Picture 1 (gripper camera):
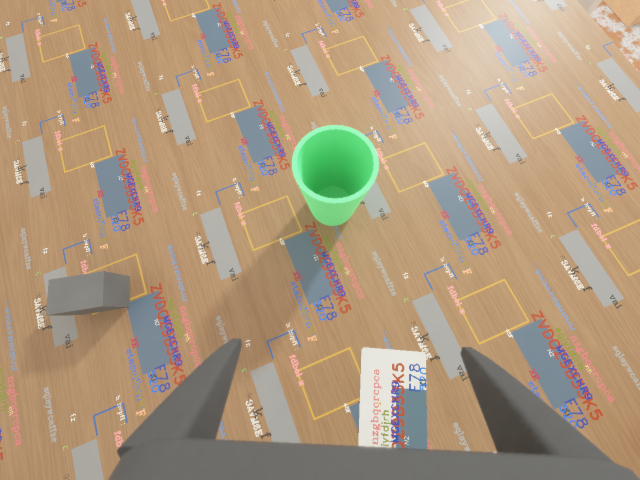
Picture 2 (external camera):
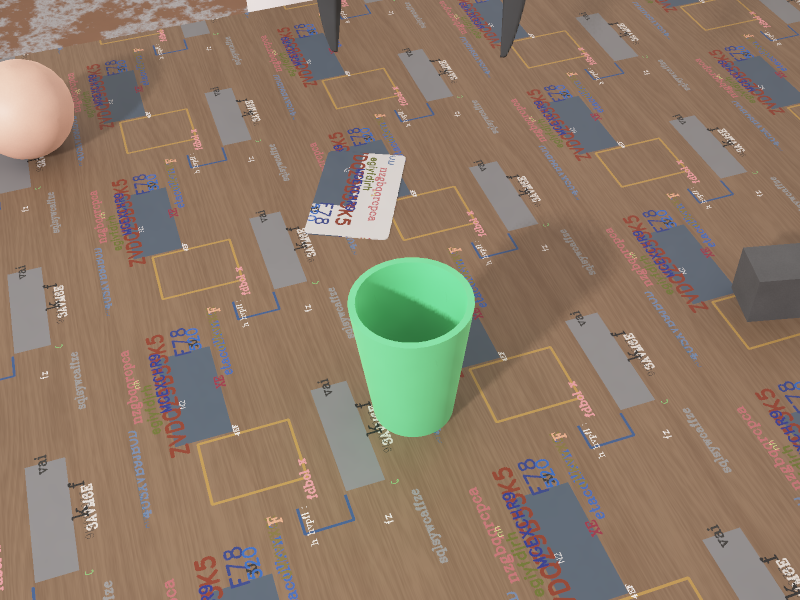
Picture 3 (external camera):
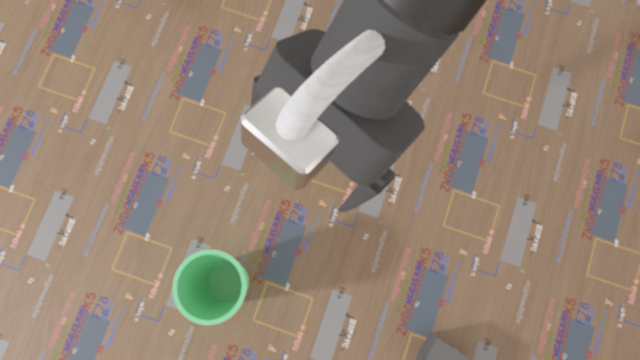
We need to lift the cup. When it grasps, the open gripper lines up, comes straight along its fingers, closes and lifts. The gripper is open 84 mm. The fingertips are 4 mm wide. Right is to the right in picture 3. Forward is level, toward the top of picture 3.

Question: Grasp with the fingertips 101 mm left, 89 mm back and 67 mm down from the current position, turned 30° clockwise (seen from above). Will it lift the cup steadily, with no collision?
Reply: No.
